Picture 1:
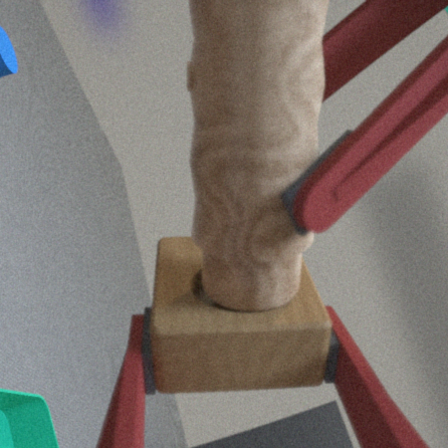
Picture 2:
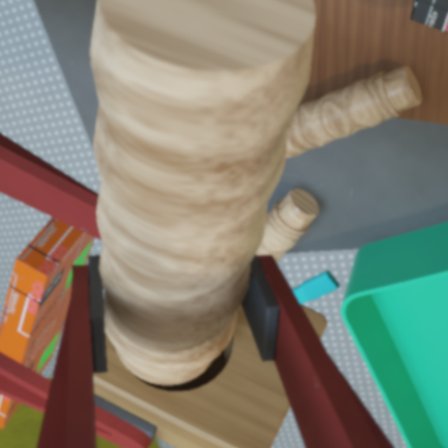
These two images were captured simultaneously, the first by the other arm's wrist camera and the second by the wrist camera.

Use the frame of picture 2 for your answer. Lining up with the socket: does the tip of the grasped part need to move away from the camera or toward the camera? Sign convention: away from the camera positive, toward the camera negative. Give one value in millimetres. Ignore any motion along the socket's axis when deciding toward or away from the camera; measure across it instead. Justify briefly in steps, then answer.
Picture 2: leading end at (166, 338), socket at (175, 337)
Picture 1: leading end at (250, 286), socket at (244, 284)
Let g be the gap along the axis, d the offset away from picture 2's camera, and s the offset to the right in picture 2
s ≈ -1.8 mm
In picture 2 it looks -0.6 mm out along the axis: 0.42 g + 0.91 d + 0.01 s = -0.6
In picture 1 it looks -0.4 mm out along the axis: 0.87 g - 0.22 d + 0.44 s = -0.4
Solving: g = 0.3 mm, d = -0.8 mm
=> 0.8
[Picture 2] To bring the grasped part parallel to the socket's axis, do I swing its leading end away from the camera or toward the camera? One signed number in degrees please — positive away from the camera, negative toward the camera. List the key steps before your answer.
If it were straight, the grasped part would be seen about 25° from end-on
It's seen about 25° from end-on
Its back end leans 25 - 25 = 0°
=> 0
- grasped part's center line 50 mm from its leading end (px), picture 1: (257, 48)
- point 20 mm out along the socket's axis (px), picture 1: (246, 198)
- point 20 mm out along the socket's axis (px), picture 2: (182, 290)
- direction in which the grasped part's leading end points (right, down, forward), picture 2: [-0.05, 0.58, 0.81]
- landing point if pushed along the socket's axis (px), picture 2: (165, 339)
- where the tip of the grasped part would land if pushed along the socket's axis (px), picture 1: (250, 287)
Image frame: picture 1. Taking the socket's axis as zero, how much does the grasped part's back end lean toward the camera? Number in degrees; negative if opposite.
0
